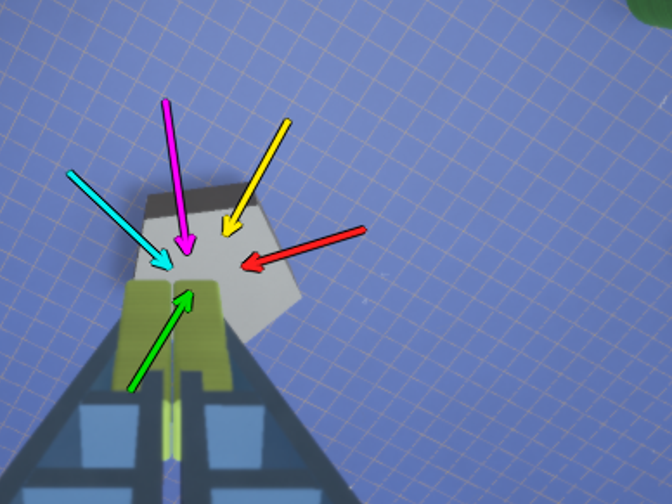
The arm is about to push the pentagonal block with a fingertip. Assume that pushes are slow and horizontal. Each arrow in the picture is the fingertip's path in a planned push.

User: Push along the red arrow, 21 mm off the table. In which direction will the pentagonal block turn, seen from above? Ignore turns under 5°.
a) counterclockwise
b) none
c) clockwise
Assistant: b
